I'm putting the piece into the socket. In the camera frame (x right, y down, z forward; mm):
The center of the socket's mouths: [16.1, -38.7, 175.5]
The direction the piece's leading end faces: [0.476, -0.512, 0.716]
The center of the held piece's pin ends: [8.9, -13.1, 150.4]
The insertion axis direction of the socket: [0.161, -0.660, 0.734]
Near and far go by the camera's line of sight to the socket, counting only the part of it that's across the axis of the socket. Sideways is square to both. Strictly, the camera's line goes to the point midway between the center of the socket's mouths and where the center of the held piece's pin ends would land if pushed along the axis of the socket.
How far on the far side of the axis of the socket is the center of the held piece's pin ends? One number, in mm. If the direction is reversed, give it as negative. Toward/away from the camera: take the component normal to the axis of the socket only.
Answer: 2.4
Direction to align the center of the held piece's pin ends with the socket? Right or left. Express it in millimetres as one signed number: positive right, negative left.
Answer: 1.1
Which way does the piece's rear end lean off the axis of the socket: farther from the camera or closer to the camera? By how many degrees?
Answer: Closer, 3.7°
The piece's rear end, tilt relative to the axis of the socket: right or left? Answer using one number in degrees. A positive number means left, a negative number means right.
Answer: 19.7
